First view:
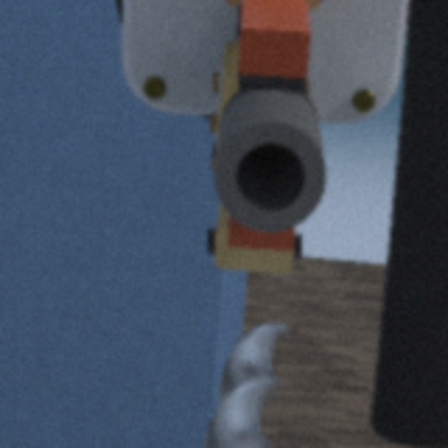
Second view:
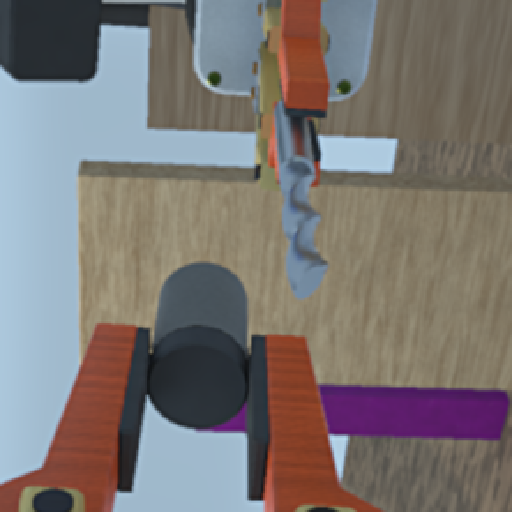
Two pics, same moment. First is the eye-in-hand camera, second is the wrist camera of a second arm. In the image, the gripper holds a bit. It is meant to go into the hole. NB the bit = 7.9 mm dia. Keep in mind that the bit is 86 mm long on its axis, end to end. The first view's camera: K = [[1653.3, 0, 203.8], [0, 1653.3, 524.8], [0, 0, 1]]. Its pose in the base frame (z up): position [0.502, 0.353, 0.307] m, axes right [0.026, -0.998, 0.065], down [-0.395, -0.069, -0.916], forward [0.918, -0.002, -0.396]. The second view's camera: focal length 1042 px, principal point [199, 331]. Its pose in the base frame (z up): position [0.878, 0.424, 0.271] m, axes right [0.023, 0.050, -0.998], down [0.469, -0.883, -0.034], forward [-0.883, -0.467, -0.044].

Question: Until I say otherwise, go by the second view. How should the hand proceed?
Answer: Swing the bit's back end 4° further from the camera, pivoting on its leading end. Move the bit 18.3 mm to the left and 2.3 mm nearer to the camera. Then slide it straight in.
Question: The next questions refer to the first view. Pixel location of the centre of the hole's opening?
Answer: [270, 177]
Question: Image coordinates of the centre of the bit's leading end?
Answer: [261, 338]
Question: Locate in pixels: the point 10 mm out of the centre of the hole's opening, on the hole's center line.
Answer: [270, 198]
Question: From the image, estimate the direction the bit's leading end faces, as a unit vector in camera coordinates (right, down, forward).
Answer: [0.10, -0.44, 0.89]
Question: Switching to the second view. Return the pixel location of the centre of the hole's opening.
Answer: [203, 302]
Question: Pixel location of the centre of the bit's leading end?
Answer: [309, 282]
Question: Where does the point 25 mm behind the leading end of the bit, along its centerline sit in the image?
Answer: [302, 220]
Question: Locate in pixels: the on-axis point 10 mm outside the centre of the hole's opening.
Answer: [204, 277]
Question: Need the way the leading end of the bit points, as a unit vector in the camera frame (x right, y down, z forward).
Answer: [-0.03, 0.53, -0.85]
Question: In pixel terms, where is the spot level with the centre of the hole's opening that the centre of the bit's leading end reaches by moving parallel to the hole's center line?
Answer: [313, 310]
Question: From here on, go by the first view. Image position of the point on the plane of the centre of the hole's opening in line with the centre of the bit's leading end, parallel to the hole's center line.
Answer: [261, 310]
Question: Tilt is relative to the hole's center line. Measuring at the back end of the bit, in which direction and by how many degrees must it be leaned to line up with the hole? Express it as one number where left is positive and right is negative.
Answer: -4°
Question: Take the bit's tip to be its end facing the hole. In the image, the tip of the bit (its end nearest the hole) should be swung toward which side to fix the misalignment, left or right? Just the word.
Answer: left
